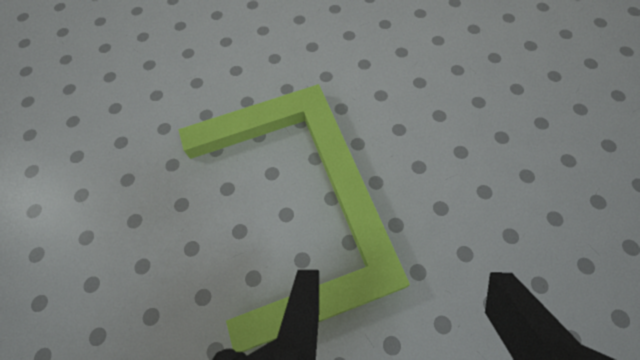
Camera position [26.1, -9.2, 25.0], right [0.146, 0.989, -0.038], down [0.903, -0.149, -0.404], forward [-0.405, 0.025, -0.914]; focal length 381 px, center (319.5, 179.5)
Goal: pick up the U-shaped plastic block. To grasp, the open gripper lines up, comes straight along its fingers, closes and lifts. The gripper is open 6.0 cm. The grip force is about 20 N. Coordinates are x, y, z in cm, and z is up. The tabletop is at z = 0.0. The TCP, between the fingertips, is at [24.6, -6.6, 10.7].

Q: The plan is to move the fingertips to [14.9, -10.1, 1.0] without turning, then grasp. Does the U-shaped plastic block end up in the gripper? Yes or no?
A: No

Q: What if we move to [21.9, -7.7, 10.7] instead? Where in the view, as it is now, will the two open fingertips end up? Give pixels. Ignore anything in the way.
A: [281, 226] and [436, 227]

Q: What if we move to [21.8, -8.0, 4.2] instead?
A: [291, 259] and [402, 260]

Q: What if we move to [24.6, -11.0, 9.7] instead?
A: [206, 311] and [363, 314]

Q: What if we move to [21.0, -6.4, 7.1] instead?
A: [314, 225] and [439, 226]

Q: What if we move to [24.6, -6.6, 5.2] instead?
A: [323, 305] and [446, 307]
